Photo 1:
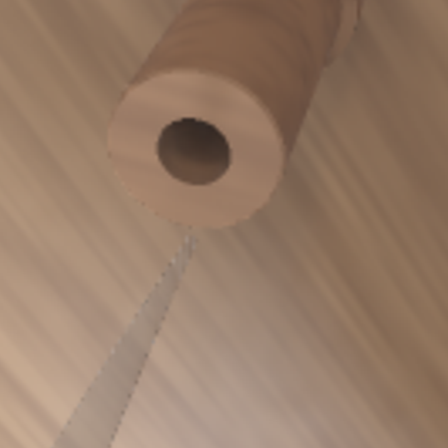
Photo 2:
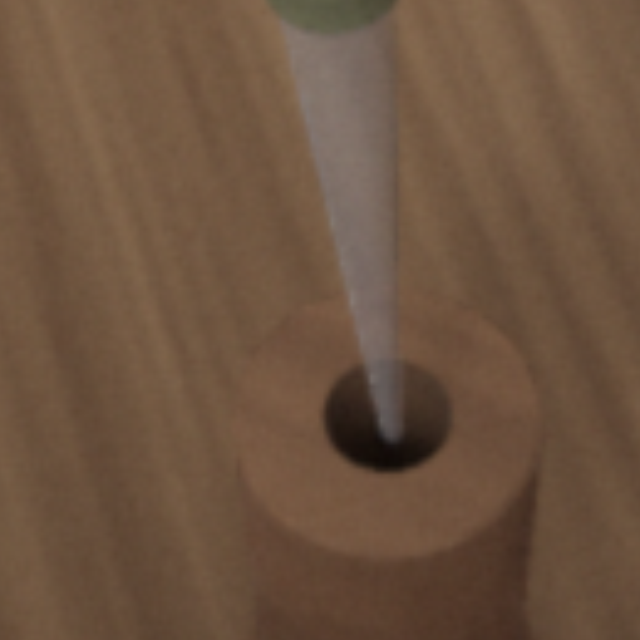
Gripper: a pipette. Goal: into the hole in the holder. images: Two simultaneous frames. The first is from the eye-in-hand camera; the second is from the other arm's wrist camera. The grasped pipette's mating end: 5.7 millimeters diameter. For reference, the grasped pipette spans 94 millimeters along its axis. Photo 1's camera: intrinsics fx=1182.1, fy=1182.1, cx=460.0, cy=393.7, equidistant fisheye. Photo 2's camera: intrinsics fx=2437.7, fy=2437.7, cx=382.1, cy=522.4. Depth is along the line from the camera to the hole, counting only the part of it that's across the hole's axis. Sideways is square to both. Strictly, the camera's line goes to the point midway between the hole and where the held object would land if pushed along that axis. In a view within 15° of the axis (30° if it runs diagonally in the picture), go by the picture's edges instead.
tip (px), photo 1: (191, 240)
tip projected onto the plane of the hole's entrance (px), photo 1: (210, 198)
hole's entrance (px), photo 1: (193, 152)

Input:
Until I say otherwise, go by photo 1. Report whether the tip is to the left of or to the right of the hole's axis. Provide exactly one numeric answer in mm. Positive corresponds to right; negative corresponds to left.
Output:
4.0

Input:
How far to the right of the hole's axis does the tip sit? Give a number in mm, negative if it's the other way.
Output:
4.0
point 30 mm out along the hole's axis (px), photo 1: (114, 313)

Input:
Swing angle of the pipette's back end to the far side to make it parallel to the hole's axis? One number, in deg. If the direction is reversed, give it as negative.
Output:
-1.7

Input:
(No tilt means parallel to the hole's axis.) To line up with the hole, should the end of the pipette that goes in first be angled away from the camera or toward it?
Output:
away
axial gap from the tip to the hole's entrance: 8.7 mm
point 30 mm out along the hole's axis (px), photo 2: (386, 148)
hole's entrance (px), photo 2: (388, 415)

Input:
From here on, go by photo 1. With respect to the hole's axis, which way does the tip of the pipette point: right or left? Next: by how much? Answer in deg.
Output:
right, 3.1 degrees

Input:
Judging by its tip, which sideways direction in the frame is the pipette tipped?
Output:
Right

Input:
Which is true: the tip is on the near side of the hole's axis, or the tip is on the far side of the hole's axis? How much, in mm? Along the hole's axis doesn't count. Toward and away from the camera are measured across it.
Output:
far side, 4.7 mm

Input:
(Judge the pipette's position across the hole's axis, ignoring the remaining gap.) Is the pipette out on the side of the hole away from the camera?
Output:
Yes
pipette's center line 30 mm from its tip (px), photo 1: (93, 425)
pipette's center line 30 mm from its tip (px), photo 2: (355, 143)
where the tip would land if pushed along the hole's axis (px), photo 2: (391, 498)
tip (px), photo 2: (391, 433)
